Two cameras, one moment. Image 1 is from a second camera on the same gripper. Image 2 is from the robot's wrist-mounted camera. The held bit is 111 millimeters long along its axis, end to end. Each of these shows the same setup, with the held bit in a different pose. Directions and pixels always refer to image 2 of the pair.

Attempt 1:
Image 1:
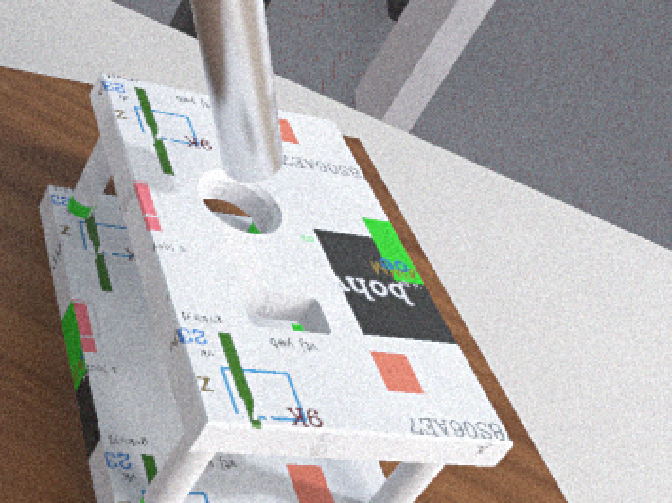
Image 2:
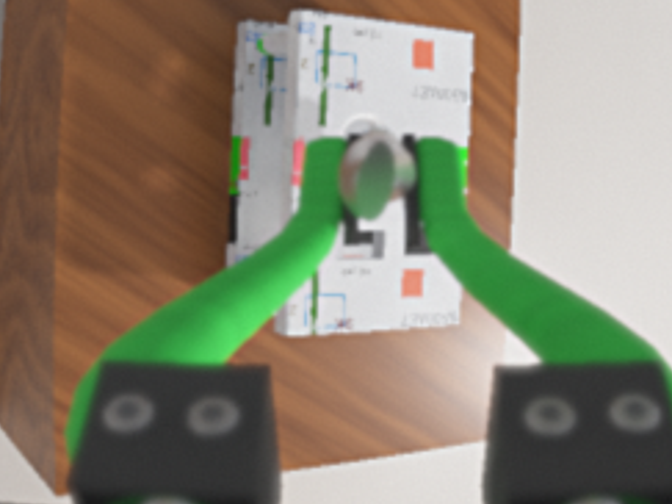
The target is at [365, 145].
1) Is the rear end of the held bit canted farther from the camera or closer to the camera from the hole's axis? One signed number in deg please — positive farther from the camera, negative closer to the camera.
-33.8

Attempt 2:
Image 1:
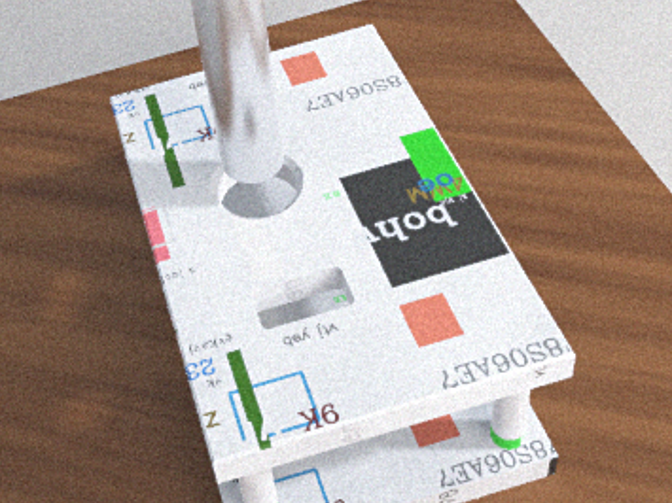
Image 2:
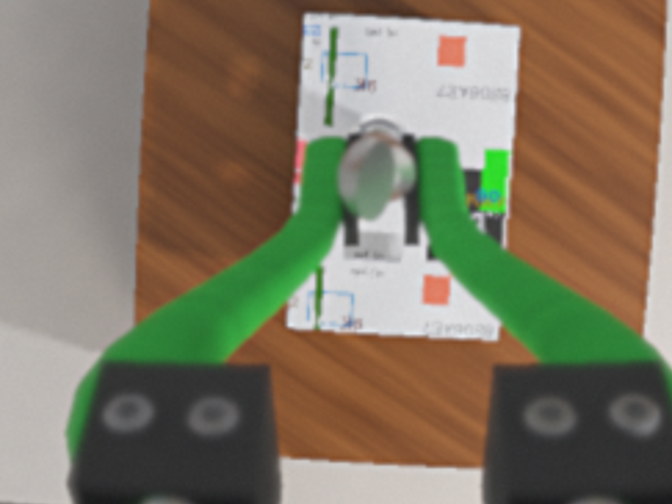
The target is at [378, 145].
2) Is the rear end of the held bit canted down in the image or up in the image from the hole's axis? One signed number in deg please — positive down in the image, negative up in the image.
0.0

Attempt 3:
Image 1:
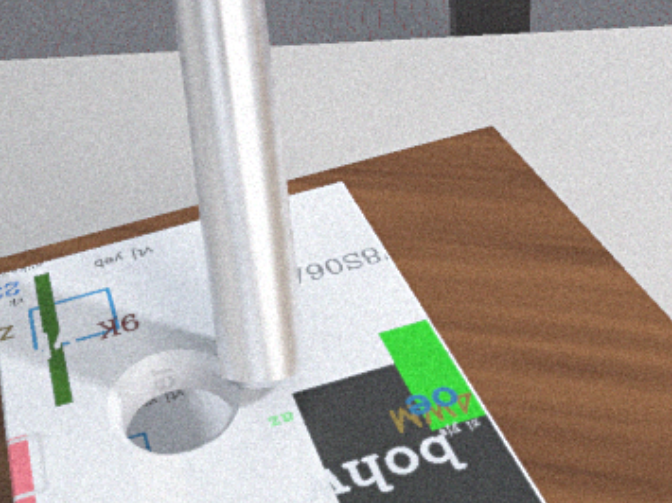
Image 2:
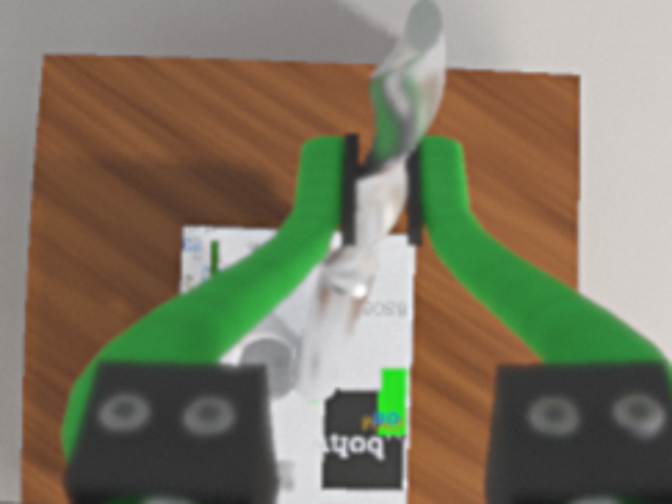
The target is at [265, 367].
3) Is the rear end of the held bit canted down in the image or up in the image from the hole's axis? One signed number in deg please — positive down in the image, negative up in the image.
-27.6
